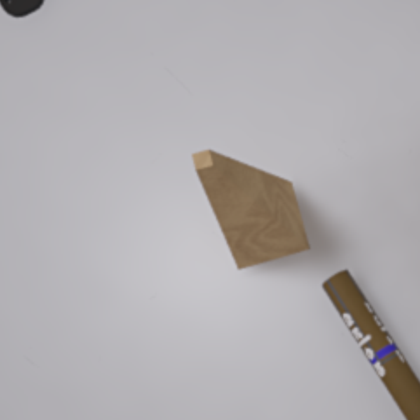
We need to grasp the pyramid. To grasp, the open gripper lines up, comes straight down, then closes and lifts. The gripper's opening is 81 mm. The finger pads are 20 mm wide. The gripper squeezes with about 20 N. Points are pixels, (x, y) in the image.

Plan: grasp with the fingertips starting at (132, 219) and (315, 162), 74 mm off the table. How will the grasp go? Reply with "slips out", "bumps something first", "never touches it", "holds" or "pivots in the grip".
holds
